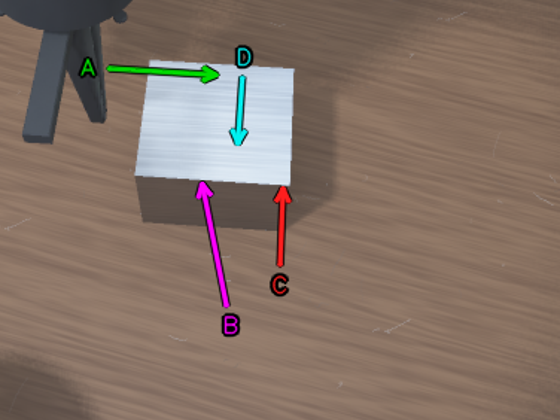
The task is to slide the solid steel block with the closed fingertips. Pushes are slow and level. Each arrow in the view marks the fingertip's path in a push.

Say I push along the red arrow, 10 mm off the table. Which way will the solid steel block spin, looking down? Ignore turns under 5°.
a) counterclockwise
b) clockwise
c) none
a
